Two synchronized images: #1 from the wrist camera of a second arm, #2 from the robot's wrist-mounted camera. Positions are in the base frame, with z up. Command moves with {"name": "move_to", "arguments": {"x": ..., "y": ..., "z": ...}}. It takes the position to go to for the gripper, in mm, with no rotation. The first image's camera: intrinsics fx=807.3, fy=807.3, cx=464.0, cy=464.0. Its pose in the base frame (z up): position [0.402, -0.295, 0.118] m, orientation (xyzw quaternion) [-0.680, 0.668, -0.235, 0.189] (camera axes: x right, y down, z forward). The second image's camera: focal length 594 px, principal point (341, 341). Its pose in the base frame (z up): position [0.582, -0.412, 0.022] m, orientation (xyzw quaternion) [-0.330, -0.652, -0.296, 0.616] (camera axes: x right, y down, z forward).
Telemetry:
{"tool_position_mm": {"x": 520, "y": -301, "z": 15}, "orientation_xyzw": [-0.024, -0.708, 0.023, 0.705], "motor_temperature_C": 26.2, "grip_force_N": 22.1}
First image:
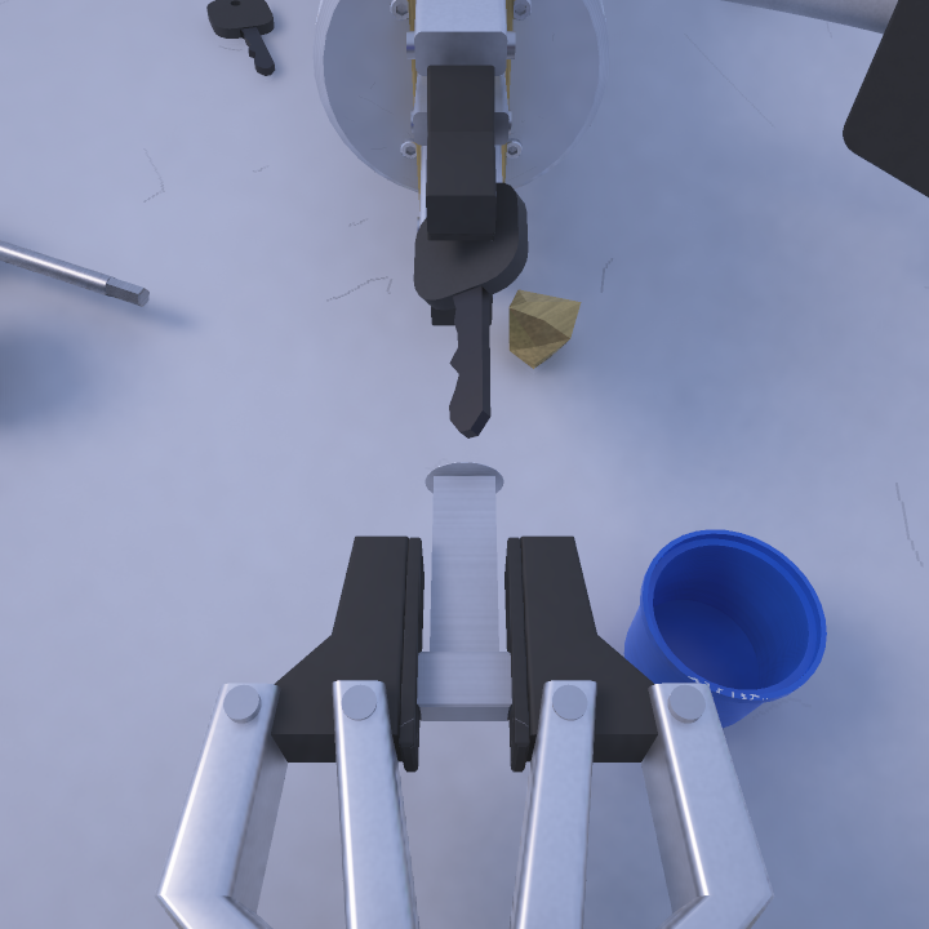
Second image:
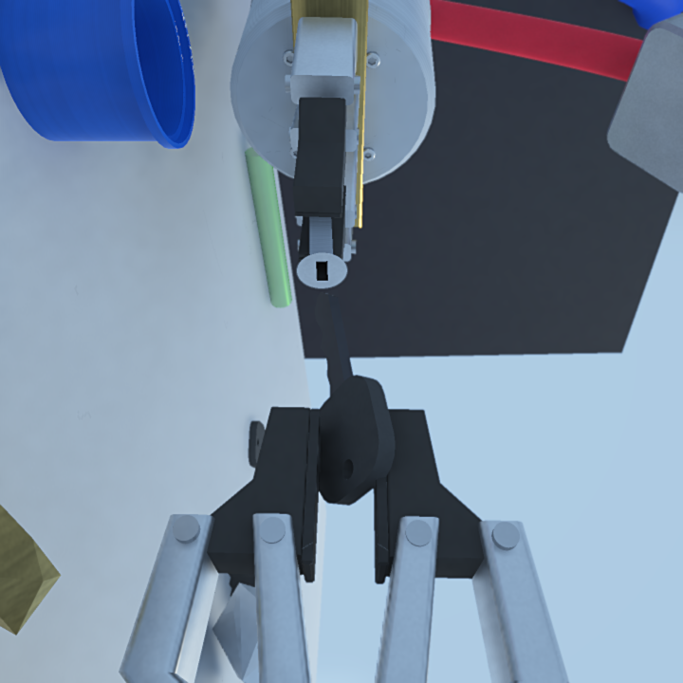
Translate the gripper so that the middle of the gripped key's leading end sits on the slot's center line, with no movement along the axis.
{"name": "move_to", "arguments": {"x": 520, "y": -300, "z": 15}}
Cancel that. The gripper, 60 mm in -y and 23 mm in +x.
{"name": "move_to", "arguments": {"x": 543, "y": -361, "z": 15}}
